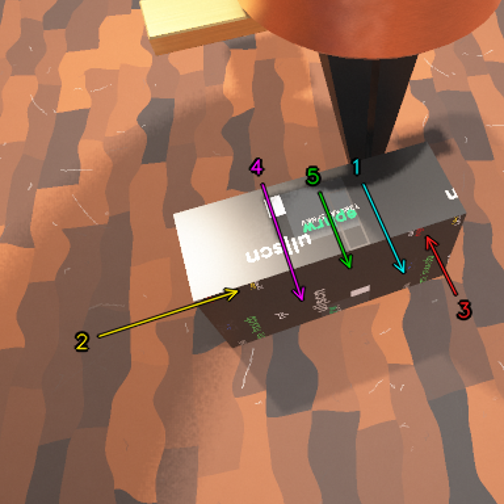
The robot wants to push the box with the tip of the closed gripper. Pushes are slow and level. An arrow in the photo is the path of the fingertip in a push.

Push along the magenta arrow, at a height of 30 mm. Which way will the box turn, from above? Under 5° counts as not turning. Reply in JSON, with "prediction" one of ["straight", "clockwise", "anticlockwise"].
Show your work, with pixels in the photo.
The push goes from [262, 184] to [301, 299].
In the photo, it goes mostly down.
The center of mass is at [325, 248].
The push's line passes left of the center of mass.
Pushing down, left of the center of mass, turns it counterclockwise.
Answer: {"prediction": "anticlockwise"}
